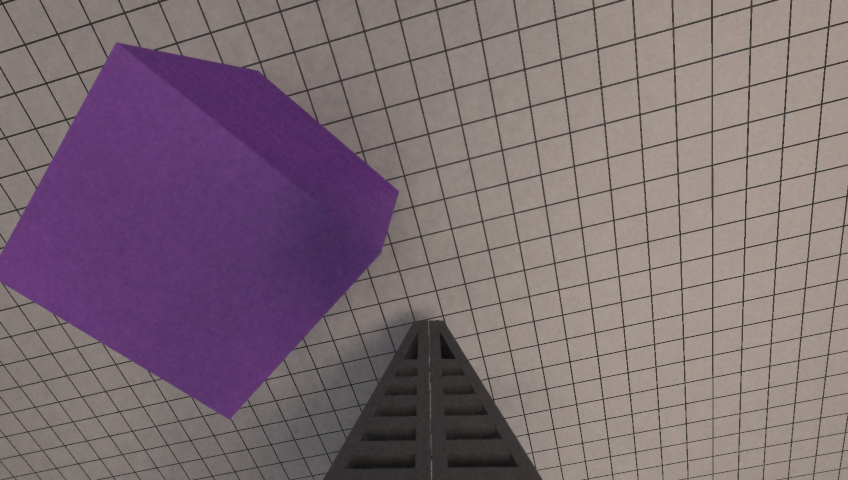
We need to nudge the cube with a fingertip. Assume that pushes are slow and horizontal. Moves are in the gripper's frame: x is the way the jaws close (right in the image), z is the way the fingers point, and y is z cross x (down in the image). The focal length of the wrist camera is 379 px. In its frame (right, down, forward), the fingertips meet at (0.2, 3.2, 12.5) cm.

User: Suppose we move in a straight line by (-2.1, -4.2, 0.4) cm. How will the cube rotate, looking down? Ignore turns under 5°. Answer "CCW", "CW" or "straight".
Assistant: CCW

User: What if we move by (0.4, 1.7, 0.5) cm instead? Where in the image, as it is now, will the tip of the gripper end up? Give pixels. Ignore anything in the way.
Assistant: (440, 365)
